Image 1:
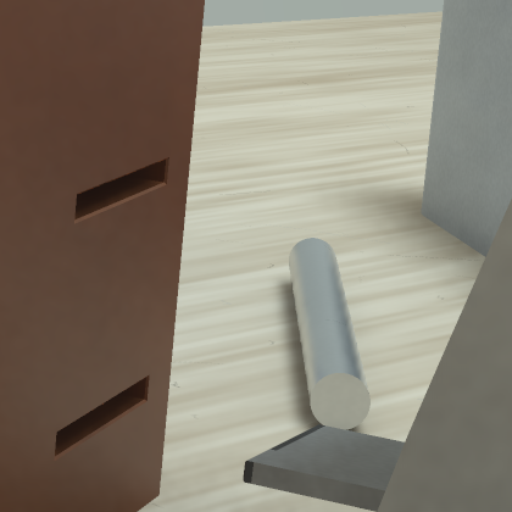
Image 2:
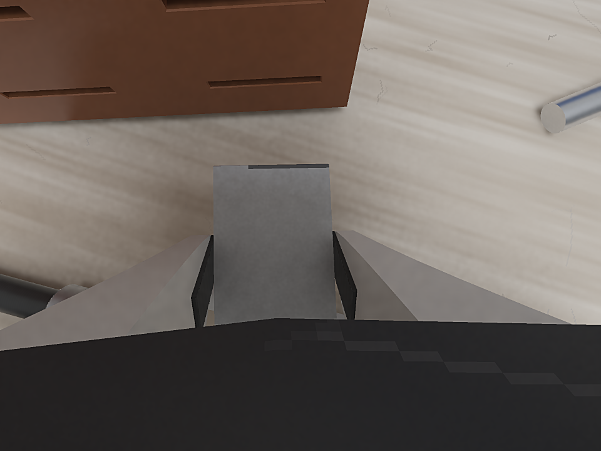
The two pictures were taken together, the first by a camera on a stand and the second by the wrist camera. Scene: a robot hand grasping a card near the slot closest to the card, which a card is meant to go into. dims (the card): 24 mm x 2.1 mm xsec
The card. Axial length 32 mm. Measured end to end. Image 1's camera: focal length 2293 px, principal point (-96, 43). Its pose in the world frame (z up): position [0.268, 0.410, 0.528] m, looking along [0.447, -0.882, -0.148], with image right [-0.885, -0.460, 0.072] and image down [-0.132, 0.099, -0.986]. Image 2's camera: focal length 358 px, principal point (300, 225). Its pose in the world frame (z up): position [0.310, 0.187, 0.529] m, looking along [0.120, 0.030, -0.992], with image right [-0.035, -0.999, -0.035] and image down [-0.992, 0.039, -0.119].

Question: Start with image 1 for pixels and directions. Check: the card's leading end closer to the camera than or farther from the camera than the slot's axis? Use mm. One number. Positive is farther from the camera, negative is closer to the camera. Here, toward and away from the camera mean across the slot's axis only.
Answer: 1.0
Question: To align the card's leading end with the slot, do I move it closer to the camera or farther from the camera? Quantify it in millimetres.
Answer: closer, 1.0 mm
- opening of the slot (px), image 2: (264, 82)
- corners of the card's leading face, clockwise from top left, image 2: (213, 165), (329, 163), (327, 166), (214, 168)
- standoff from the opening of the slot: 18.7 mm
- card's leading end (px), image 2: (271, 165)
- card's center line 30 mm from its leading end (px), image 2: (276, 311)
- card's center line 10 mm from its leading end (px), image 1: (379, 472)
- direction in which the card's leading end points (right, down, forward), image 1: [-0.89, -0.13, 0.44]
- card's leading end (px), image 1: (281, 451)
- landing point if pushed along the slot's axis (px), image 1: (108, 413)
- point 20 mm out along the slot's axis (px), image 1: (290, 457)
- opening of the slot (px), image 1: (104, 415)
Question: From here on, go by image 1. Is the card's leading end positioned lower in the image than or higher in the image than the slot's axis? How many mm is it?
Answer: higher, 0.3 mm
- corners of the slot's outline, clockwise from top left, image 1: (57, 433), (148, 377), (146, 399), (55, 458)
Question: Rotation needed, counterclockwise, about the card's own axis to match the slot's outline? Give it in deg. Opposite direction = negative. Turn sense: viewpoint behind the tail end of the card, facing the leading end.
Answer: 6
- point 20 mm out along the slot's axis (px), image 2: (266, 172)
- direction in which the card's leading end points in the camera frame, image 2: [-0.04, -0.99, 0.12]
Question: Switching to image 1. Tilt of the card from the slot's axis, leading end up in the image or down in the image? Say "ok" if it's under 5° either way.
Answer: ok
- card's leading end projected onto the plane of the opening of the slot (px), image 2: (269, 82)
